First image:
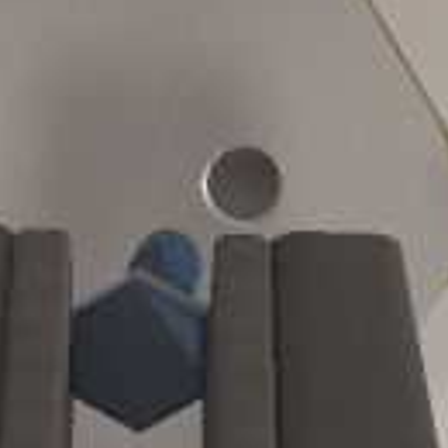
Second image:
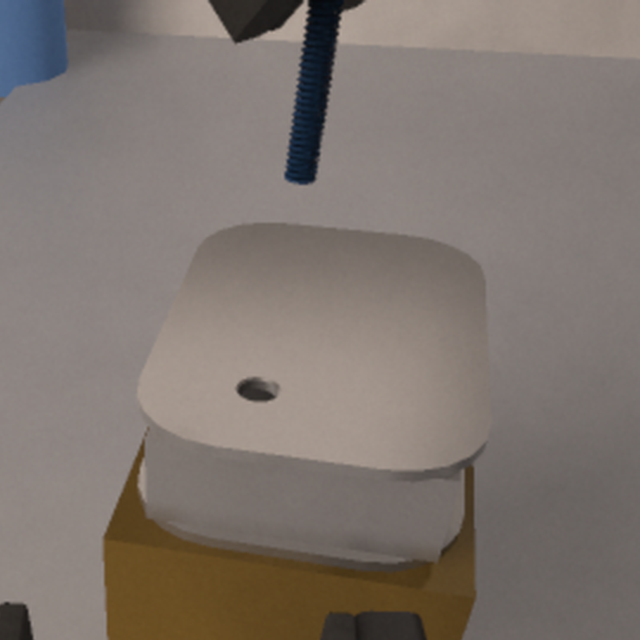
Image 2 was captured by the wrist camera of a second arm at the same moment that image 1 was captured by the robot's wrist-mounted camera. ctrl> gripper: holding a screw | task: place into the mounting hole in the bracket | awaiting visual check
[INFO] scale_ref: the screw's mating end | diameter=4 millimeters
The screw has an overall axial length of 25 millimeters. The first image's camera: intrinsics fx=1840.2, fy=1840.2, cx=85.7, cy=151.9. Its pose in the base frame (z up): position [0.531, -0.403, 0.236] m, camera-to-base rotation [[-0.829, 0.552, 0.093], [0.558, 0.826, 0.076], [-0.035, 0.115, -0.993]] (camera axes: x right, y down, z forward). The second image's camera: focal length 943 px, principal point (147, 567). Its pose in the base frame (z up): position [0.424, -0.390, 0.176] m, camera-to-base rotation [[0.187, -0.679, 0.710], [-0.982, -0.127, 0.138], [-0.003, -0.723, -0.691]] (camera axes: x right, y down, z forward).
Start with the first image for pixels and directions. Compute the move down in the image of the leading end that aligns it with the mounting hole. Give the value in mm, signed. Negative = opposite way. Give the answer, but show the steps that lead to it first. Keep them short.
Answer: Leading end at (168, 261), mounting hole at (244, 184)
Gap along the axis ≈ 26.7 mm
Pushed straight in, it lands at (165, 197)
Its miss has a component of 13.3 px down in the image
Scale that way ≈ 13.69 px/mm
Offset = 13.3 / 13.69 = 1.0 mm
So: -1.0
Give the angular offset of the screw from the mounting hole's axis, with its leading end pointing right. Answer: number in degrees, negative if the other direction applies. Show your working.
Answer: Leading end at (168, 261)
20 mm back along its center line: (144, 334)
If it were straight, that would be at (172, 334)
The difference has a component of 27.6 px left
At about 21.15 px/mm, that's 27.6 / 21.15 = 1.3 mm
Its tail end leans asin(1.3 / 20) = 4° that way, so its leading end points right
So: 4
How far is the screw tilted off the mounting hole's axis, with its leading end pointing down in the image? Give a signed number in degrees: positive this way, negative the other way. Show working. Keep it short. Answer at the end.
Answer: Leading end at (168, 261)
20 mm back along its center line: (144, 334)
If it were straight, that would be at (172, 334)
The difference has a component of 0.1 px up in the image
At about 20.75 px/mm, that's 0.1 / 20.75 = 0.0 mm
Its tail end leans asin(0.0 / 20) = 0° that way
So: 0
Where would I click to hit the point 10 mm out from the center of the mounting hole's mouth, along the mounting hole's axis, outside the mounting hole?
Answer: (251, 204)
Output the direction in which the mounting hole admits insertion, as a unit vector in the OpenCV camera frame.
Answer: [0.04, -0.11, 0.99]
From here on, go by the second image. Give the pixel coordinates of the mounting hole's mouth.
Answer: (258, 389)
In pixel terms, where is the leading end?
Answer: (299, 179)
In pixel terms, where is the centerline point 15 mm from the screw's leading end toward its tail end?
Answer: (320, 40)
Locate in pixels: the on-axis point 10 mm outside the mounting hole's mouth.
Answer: (264, 323)
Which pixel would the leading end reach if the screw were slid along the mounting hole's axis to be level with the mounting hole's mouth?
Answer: (279, 370)
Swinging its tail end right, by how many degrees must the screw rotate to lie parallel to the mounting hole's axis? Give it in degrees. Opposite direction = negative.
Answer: -2
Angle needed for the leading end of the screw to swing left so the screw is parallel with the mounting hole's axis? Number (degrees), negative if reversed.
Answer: -2
